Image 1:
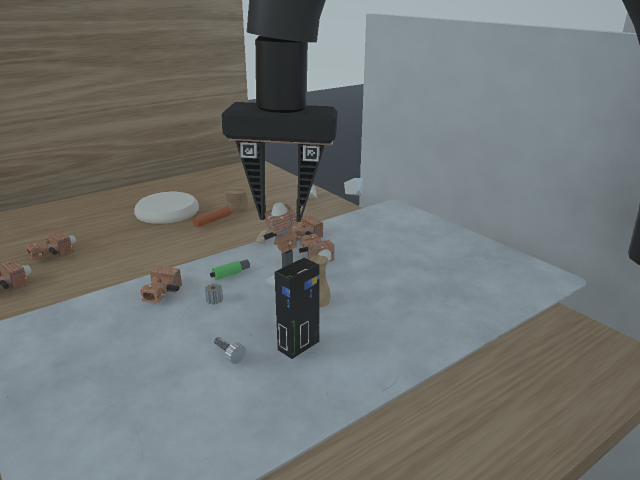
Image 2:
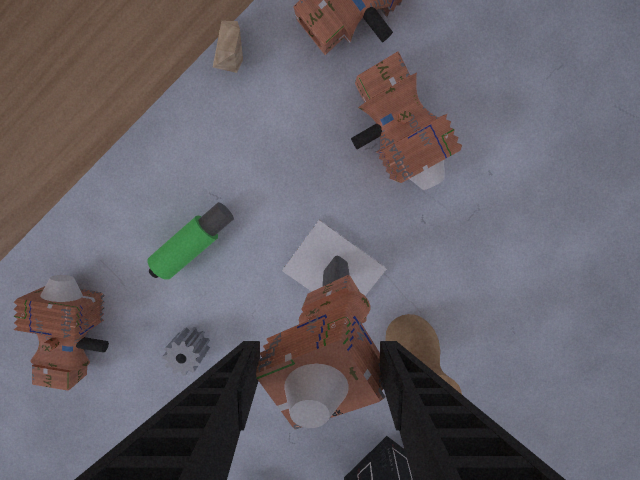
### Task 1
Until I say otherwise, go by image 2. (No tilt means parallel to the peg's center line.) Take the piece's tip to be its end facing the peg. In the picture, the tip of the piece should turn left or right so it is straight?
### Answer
left
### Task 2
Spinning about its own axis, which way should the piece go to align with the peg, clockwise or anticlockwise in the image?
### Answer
It should go anticlockwise.
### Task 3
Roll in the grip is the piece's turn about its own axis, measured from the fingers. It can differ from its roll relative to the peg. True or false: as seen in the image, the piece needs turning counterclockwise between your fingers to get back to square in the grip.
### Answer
False
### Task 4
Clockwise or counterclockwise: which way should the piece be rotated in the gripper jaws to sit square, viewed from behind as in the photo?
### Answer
Clockwise
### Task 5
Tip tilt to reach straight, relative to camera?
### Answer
8° away from the camera.
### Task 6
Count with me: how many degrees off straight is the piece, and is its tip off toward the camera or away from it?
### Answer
8 degrees, toward the camera.
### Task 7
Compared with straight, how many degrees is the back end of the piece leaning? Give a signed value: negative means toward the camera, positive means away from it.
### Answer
+8°
